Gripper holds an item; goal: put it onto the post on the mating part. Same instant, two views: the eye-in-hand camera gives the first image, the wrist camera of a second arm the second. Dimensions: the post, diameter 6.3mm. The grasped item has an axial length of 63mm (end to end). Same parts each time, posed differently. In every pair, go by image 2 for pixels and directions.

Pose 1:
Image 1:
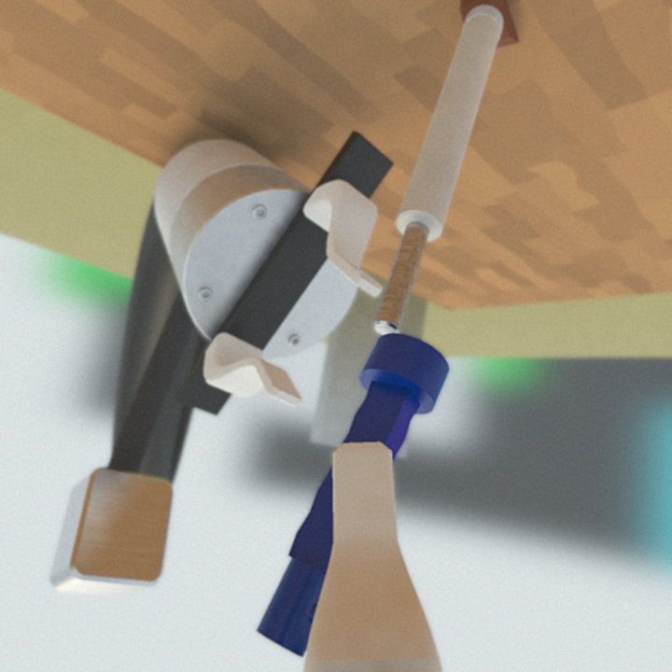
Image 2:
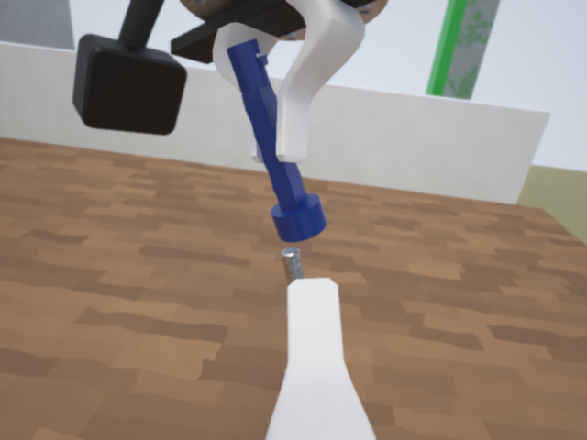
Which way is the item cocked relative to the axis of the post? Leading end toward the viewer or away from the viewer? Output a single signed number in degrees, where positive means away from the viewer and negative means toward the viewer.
3
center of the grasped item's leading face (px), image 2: x=303, y=229
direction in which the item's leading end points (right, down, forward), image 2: [0.30, 0.87, 0.38]

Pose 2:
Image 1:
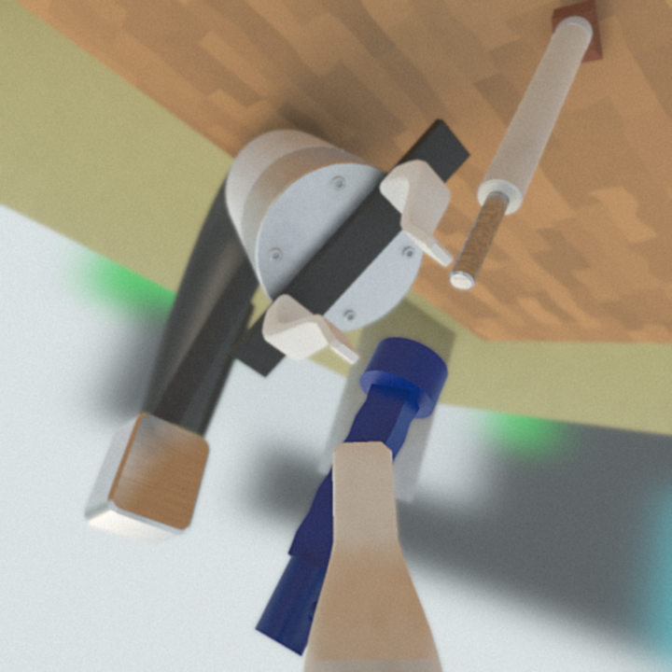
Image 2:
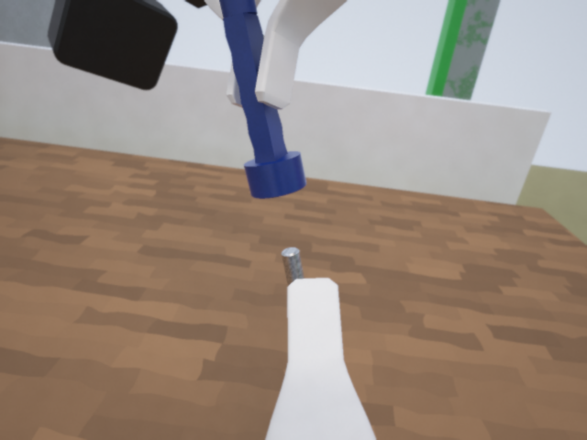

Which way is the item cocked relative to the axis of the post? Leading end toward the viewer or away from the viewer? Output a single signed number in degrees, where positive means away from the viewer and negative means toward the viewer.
-2
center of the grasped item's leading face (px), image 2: x=278, y=189
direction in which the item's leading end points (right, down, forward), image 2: [0.20, 0.93, 0.32]

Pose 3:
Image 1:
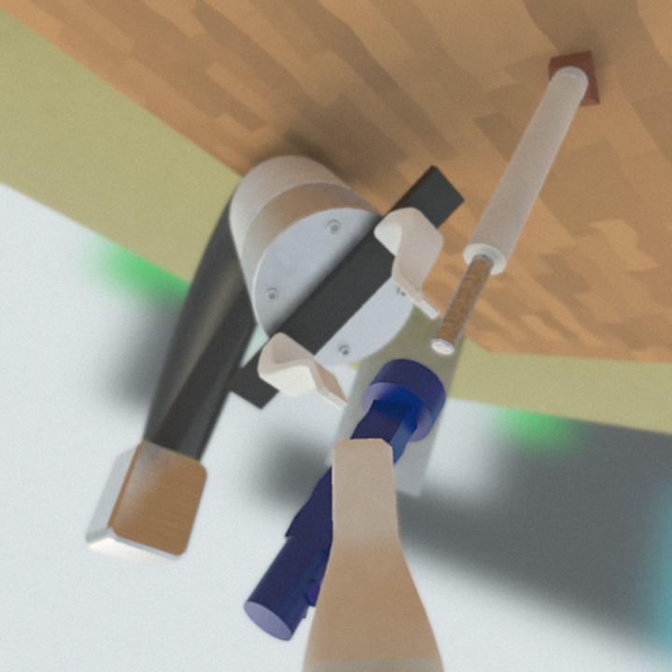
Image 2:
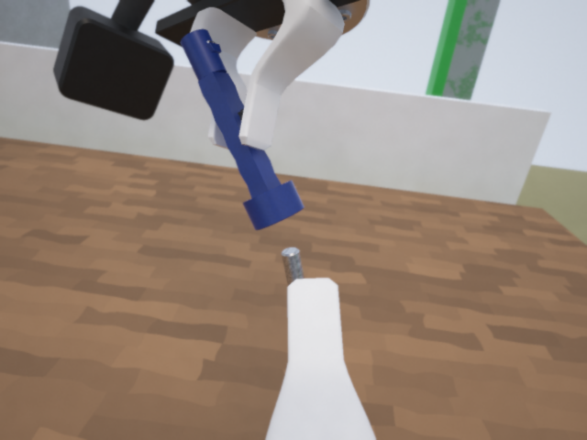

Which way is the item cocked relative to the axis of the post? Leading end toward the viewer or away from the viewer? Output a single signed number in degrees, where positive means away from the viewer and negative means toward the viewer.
-15
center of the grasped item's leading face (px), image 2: x=280, y=219
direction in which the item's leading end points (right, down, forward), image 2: [0.42, 0.90, 0.10]

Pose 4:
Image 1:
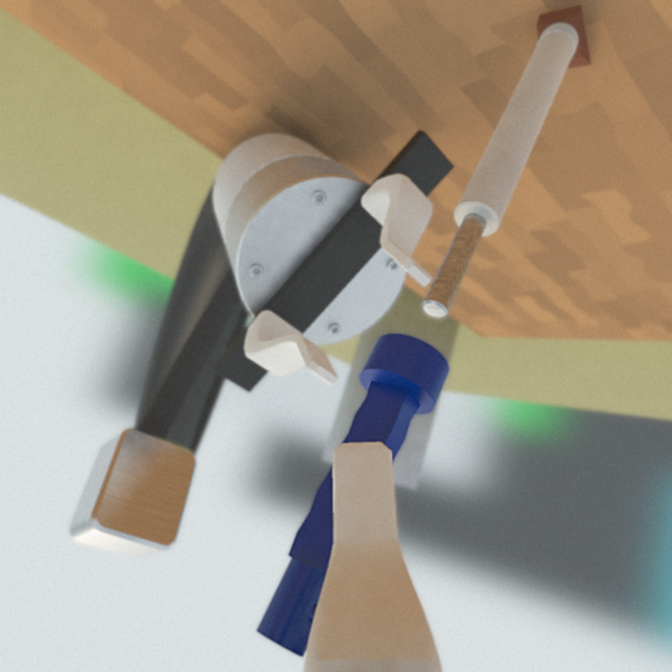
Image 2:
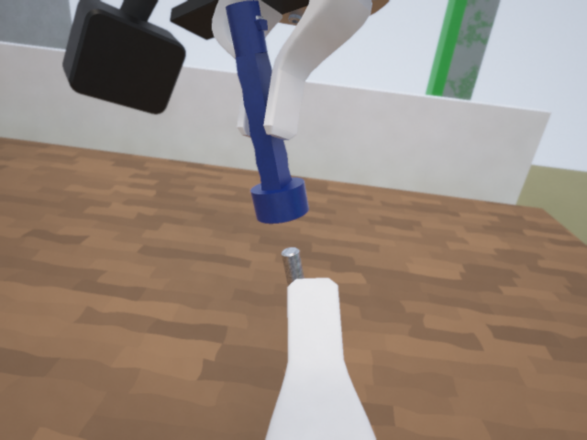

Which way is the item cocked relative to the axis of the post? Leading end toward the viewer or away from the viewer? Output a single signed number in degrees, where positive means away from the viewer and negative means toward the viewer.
0
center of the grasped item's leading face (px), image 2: x=282, y=213
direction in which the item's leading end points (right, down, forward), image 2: [0.17, 0.92, 0.34]
